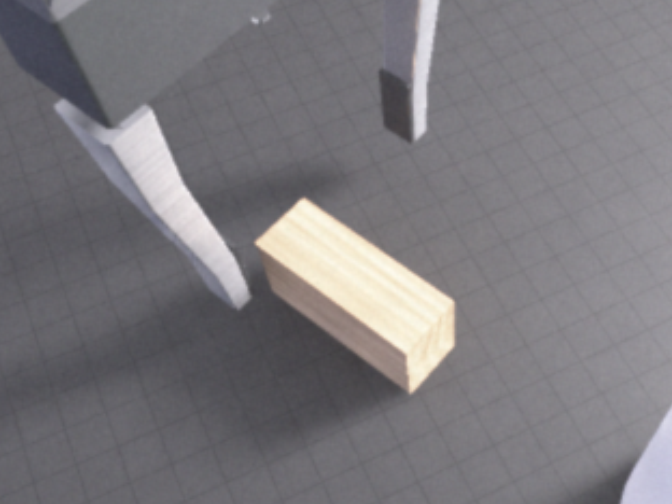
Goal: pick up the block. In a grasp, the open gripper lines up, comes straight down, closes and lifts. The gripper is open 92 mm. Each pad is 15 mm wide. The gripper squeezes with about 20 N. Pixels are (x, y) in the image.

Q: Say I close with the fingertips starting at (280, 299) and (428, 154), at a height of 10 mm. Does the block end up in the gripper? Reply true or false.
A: true
